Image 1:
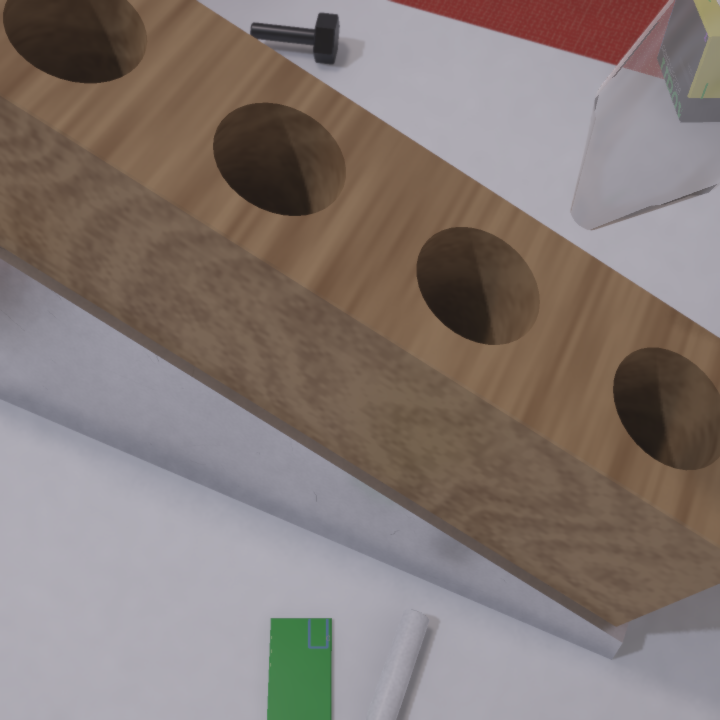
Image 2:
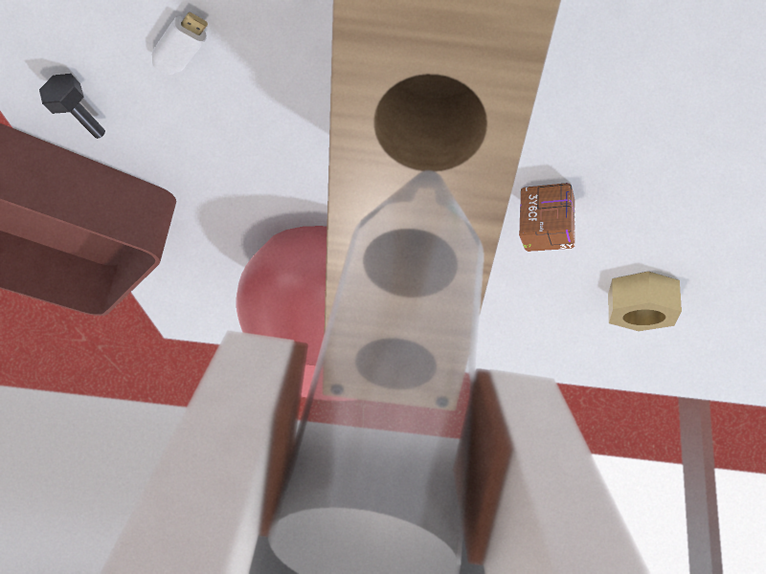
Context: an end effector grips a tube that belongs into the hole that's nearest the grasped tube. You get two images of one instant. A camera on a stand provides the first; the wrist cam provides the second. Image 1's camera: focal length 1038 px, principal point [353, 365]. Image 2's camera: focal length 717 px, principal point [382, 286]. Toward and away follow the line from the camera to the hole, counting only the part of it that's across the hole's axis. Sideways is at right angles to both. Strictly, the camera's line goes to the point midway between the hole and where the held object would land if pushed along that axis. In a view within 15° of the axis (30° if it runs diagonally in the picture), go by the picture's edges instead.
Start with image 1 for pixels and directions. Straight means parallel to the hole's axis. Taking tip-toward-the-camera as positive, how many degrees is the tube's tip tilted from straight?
3 degrees
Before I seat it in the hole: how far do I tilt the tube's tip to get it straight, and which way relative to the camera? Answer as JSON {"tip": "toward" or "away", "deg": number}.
{"tip": "away", "deg": 3}
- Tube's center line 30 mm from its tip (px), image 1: [686, 105]
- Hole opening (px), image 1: [479, 284]
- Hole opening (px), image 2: [430, 125]
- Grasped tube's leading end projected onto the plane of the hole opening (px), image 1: [504, 302]
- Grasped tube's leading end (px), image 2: [428, 183]
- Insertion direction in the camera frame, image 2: [0.09, -0.71, 0.70]
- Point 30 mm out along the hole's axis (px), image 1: [549, 203]
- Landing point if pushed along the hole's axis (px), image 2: [434, 102]
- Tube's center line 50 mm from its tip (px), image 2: [397, 362]
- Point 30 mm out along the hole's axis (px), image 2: [424, 199]
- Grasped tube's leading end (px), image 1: [585, 216]
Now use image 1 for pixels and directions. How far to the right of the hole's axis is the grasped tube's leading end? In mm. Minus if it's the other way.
6.5
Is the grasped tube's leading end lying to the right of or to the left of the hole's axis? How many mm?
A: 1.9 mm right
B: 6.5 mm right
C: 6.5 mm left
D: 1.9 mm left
B
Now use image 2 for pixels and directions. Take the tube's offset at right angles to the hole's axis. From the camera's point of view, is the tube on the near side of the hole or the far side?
The near side.
